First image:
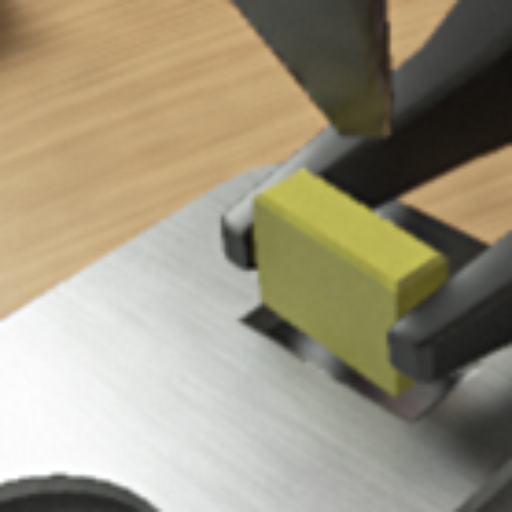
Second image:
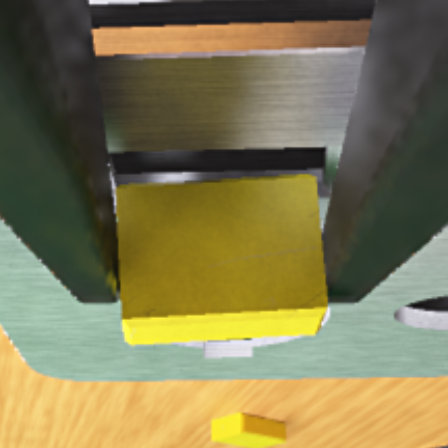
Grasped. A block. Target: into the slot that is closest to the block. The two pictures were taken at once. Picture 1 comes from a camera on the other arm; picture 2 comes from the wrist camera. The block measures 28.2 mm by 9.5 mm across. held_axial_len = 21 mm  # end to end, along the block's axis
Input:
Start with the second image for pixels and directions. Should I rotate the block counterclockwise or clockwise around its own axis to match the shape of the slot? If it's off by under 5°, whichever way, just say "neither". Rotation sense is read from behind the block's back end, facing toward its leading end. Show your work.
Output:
Across its leading end, its midline runs from (123, 196) to (305, 186)
Matched to the slot, that would run from (123, 198) to (306, 184)
So it's rolled about 3° clockwise
So: neither
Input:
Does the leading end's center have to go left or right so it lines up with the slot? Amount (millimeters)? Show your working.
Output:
Leading end at (214, 191), slot at (217, 176)
Gap along the axis ≈ 1.8 mm
Pushed straight in, it lands at (214, 180)
Its miss has a component of 3.0 px left
Scale that way ≈ 6.93 px/mm
Offset = 3.0 / 6.93 = 0.4 mm
So: 0.4 mm right
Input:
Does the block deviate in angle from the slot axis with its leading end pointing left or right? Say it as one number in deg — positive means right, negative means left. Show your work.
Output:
Leading end at (214, 191)
20 mm back along its center line: (223, 322)
If it were straight, that would be at (215, 323)
The difference has a component of 8.4 px right
At about 7.11 px/mm, that's 8.4 / 7.11 = 1.2 mm
Its back end leans asin(1.2 / 20) = 3° that way, so its leading end points left
So: -3
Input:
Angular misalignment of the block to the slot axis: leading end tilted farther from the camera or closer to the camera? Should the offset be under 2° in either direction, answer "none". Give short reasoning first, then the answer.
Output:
If it were straight, the block would be seen about 64° from end-on
It's seen about 64° from end-on
Its back end leans 64 - 64 = 0°
So: none
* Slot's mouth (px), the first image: (357, 342)
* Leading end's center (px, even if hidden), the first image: (349, 335)
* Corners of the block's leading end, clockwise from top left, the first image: (268, 304), (307, 280), (433, 367), (395, 395)
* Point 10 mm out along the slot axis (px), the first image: (353, 289)
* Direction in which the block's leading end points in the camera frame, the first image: [-0.02, 0.73, 0.68]
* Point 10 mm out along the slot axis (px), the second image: (218, 241)
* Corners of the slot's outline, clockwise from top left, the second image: (104, 158), (329, 153), (323, 192), (115, 197)
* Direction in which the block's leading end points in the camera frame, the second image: [-0.06, -0.98, 0.21]
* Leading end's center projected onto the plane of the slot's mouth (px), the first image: (350, 344)
